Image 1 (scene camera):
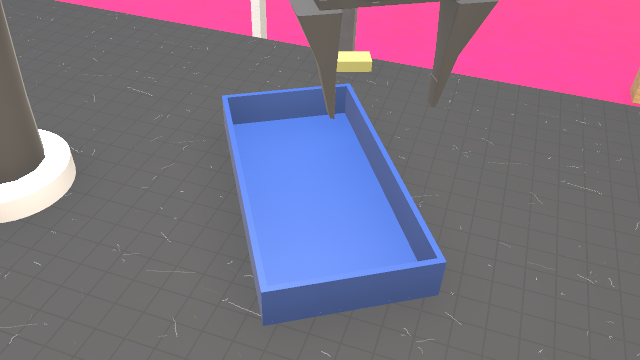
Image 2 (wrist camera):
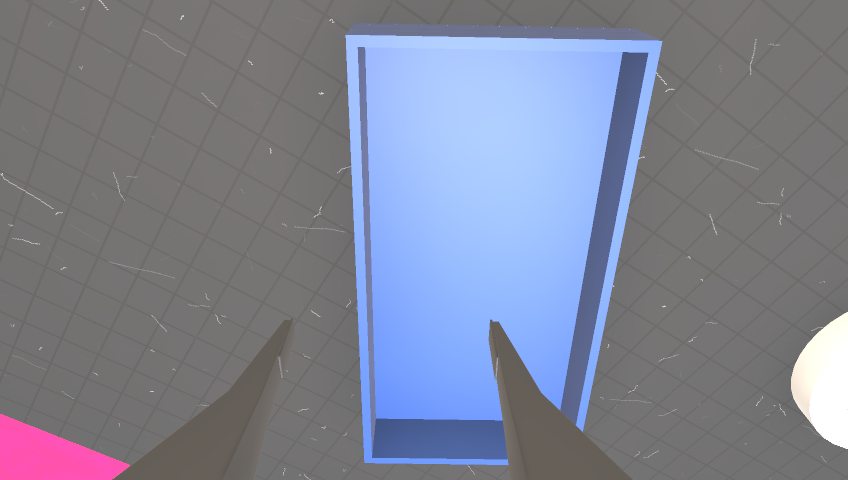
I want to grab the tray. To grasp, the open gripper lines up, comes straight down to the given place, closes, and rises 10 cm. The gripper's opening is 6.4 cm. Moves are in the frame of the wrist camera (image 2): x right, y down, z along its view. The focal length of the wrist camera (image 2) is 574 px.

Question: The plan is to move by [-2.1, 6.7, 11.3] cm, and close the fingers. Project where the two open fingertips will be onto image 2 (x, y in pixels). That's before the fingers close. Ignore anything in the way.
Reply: [302, 422] and [424, 423]

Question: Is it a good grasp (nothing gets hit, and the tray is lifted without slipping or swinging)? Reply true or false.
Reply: true

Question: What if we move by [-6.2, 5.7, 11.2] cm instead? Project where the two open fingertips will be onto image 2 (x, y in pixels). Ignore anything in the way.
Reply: [224, 404] and [346, 405]

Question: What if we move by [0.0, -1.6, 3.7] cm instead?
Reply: [315, 273] and [478, 274]
